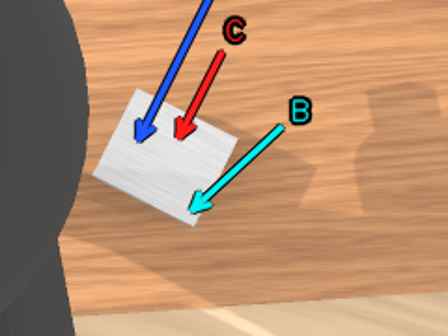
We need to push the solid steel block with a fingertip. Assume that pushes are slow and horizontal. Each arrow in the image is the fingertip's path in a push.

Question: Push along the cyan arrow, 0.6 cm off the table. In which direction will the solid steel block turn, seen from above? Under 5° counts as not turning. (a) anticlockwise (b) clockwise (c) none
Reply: b
